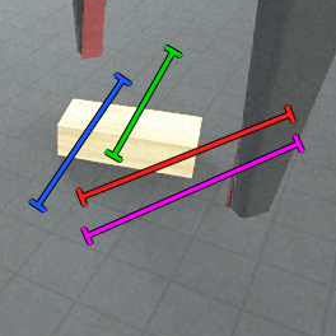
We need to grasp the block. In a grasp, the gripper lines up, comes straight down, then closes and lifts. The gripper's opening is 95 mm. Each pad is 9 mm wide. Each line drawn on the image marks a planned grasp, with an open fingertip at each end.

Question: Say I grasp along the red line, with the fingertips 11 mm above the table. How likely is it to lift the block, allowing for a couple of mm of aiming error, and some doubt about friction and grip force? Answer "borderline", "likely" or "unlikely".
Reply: unlikely
